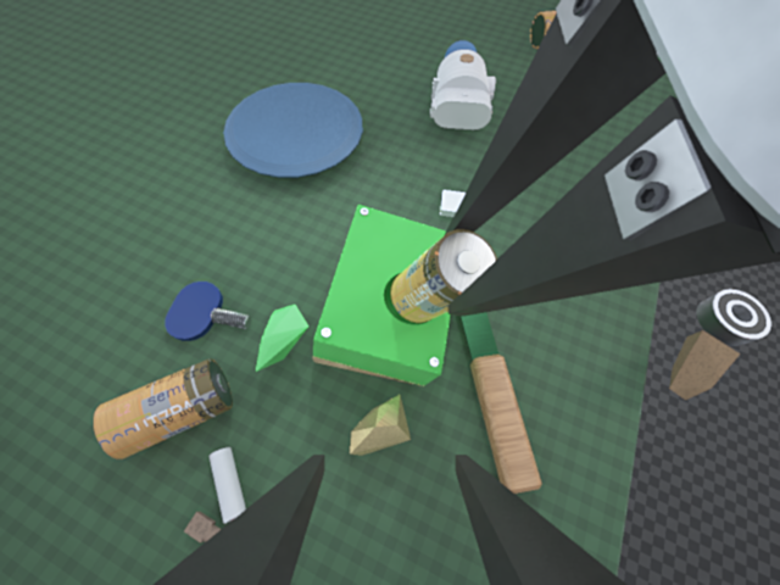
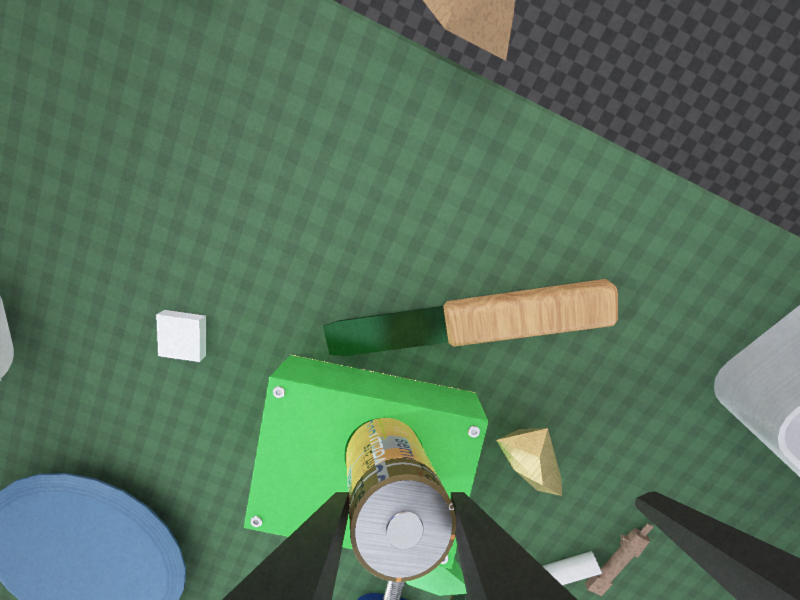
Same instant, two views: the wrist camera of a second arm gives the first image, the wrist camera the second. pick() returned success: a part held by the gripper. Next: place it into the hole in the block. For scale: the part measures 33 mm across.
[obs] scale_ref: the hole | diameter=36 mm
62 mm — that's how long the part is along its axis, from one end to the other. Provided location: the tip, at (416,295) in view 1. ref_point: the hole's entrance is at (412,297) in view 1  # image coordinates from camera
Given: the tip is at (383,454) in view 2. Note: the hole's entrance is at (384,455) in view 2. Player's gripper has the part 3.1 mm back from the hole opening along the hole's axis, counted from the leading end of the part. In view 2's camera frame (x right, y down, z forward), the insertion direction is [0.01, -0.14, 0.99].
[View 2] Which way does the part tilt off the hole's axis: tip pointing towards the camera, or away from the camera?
Away
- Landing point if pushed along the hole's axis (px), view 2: (384,451)
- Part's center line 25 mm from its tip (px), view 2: (390,478)
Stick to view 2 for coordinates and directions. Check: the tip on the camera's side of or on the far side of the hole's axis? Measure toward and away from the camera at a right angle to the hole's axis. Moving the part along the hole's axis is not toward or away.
Camera's side
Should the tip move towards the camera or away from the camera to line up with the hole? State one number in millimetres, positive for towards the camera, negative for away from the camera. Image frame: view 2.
-2
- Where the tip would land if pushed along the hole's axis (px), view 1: (415,297)
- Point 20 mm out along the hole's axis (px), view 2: (381,480)
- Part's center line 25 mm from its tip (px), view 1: (434,284)
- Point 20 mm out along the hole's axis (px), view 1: (421,283)
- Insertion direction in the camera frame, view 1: [-0.20, 0.41, 0.89]
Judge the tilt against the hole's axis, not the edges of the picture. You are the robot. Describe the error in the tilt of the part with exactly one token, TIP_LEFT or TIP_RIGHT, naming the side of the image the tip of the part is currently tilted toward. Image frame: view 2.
TIP_LEFT
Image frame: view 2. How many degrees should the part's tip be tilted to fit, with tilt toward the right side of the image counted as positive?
8.0°
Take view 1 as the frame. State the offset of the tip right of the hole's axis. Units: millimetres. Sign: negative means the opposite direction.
2
